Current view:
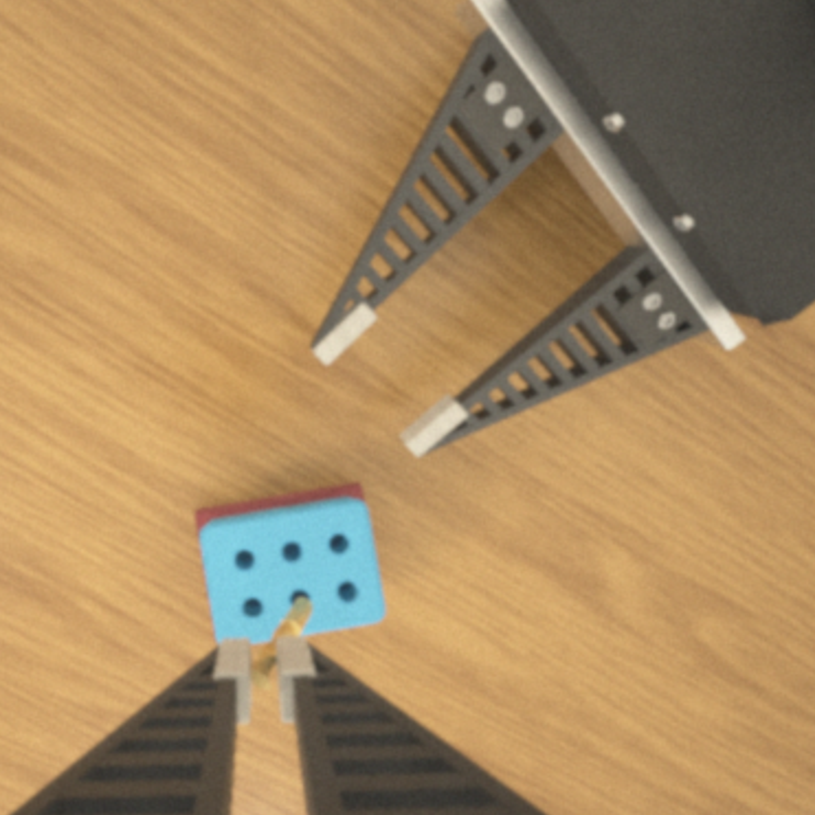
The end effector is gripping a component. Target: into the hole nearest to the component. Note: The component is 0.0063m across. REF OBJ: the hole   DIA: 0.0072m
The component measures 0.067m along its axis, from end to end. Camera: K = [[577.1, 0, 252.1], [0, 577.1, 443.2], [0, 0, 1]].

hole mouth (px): (300, 599)
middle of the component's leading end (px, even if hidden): (303, 607)
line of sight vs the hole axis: 13°

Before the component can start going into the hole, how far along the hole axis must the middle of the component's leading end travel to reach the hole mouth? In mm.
Hard to tell when looking along the axis: roughly 1 to 23 mm. A side view would settle it.
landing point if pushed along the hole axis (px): (300, 596)

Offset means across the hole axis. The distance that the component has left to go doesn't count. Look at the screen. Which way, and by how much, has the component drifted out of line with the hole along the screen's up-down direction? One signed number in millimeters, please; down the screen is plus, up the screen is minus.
-1.3 mm

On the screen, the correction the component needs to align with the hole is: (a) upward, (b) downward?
(b) downward
